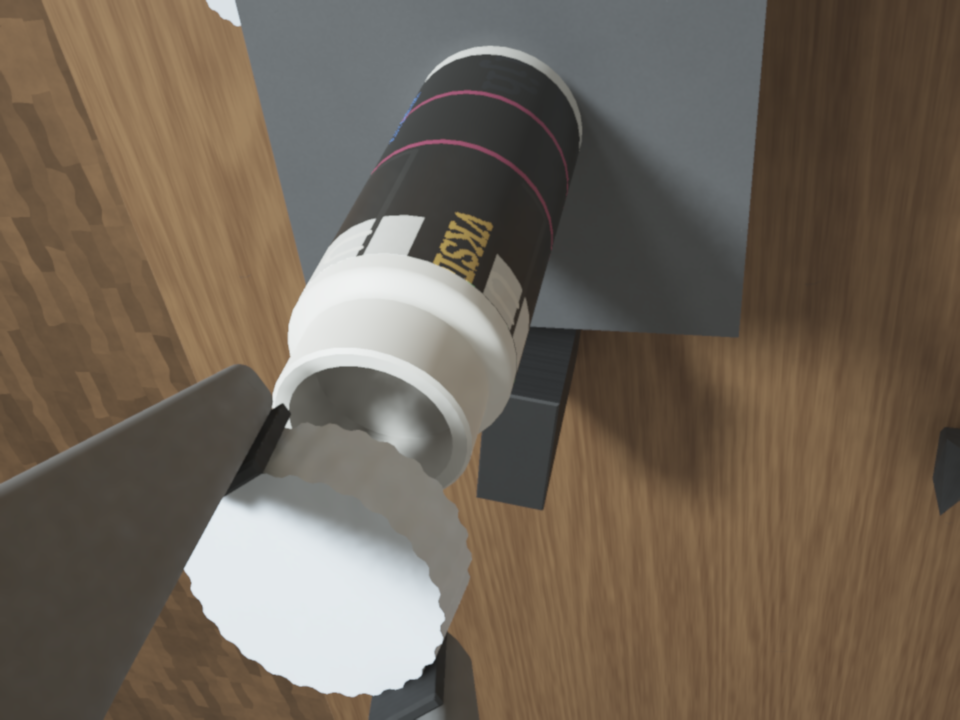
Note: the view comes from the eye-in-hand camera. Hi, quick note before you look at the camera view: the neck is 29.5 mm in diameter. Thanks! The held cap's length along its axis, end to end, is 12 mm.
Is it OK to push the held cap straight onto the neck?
No. Swing the held cap's back end 8° right and 9° farther from the camera, pivoting on its leading end. Move the held cap 2.4 mm left and 6.0 mm closer to the camera. Then guide it straight on.
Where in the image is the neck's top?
[370, 431]
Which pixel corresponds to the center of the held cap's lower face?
[345, 535]
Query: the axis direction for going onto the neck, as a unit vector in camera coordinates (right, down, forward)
[0.21, -0.64, 0.74]
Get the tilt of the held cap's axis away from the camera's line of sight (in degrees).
46
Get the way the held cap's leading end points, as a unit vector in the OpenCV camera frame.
[0.28, -0.47, 0.83]
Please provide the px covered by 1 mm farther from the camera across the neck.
4.7
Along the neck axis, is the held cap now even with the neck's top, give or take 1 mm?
no
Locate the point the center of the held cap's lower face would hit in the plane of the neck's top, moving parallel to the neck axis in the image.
[374, 462]
